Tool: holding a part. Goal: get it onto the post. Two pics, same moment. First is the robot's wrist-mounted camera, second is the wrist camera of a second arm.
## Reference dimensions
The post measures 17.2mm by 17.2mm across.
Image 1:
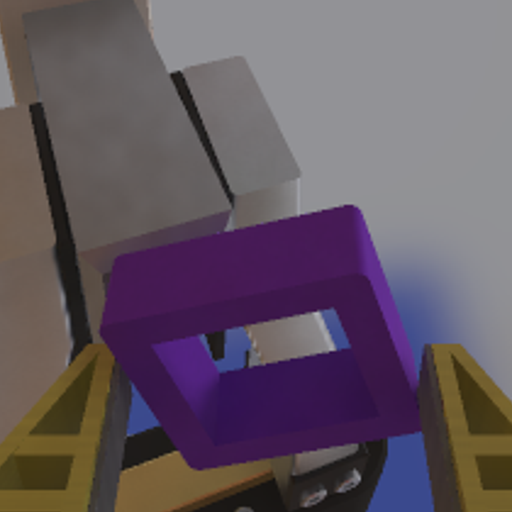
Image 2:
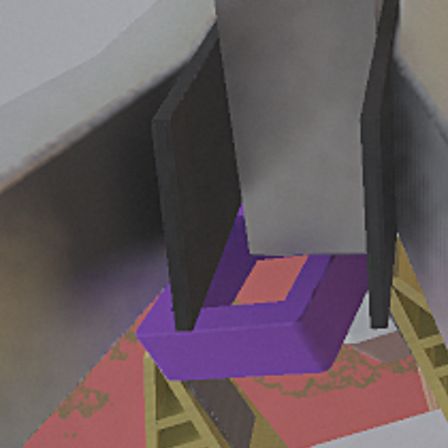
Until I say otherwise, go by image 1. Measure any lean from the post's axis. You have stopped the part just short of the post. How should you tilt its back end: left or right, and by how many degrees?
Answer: Right, 21°
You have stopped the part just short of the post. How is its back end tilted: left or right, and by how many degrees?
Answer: Left, 21°
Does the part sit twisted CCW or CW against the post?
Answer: It sits twisted 17° CCW.
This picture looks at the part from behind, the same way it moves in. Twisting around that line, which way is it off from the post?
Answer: Counterclockwise.
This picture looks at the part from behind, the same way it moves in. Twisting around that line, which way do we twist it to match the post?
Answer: Clockwise.
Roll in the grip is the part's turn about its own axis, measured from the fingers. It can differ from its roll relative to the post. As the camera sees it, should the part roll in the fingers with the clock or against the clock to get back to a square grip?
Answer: with the clock
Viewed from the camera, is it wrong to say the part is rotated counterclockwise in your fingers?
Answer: No
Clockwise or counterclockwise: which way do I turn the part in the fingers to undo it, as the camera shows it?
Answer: clockwise
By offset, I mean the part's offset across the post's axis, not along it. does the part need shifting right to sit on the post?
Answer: no
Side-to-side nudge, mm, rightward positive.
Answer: -10 mm
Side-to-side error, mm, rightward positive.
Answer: 10 mm
